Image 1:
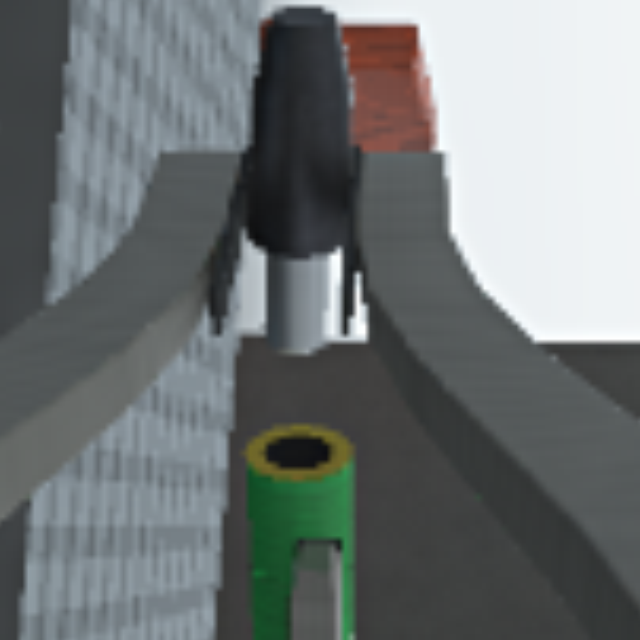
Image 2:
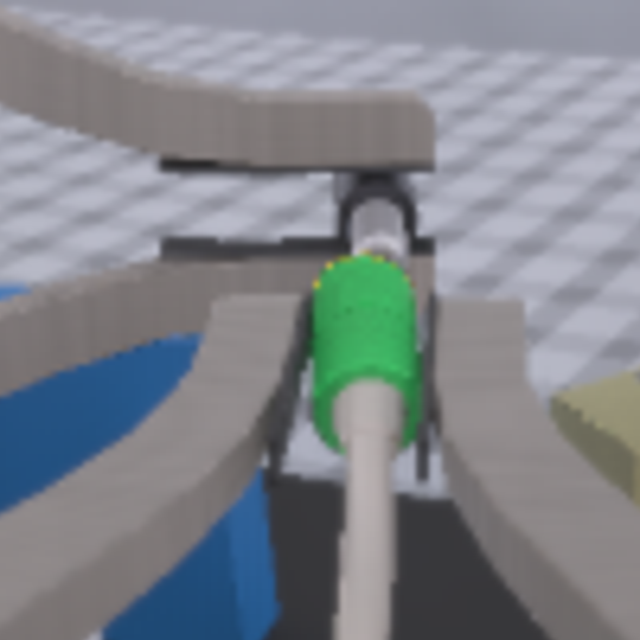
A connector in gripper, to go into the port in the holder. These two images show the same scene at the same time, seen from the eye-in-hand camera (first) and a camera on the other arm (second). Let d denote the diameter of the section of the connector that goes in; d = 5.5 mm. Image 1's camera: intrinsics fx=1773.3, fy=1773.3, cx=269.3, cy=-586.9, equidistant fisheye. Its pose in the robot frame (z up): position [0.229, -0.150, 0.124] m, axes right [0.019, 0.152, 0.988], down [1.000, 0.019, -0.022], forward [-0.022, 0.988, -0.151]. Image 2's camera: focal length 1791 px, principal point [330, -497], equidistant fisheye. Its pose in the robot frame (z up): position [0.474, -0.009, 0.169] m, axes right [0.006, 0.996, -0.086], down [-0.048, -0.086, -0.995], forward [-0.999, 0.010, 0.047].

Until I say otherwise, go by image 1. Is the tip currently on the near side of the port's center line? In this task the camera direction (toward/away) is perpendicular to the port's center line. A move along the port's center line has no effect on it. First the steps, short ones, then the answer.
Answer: Image 1: tip at [295, 345], port at [298, 452]
Image 2: tip at [379, 263], port at [362, 301]
Let g be the gap along the axis, d the offset away from image 1's camera, and s the offset to the right in image 1
s ≈ -0.1 mm
In image 1 it looks 9.8 mm out along the axis: 0.85 g + 0.53 d = 9.8
In image 2 it looks 1.9 mm across the axis (right is positive): 0.99 d + 0.12 s = 1.9
Solving: g = 10.3 mm, d = 1.9 mm
Answer: No
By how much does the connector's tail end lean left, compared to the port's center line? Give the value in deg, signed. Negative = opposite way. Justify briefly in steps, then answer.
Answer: Tip at [295, 345]
30 mm back along its center line: [303, 34]
If it were straight, that would be at [289, 35]
The difference has a component of 14.4 px right
At about 12.01 px/mm, that's 14.4 / 12.01 = 1.2 mm
Its tail end leans asin(1.2 / 30) = 2° that way, so its tip points left
Answer: -2
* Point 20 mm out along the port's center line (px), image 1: [295, 260]
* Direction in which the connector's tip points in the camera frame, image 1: [-0.02, 1.00, -0.02]
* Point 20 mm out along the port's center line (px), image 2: [358, 227]
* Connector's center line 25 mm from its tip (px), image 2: [373, 173]
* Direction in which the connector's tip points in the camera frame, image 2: [0.00, -0.01, -1.00]
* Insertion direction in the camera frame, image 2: [0.01, -0.05, -1.00]
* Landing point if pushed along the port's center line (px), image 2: [383, 303]
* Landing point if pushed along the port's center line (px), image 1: [297, 441]
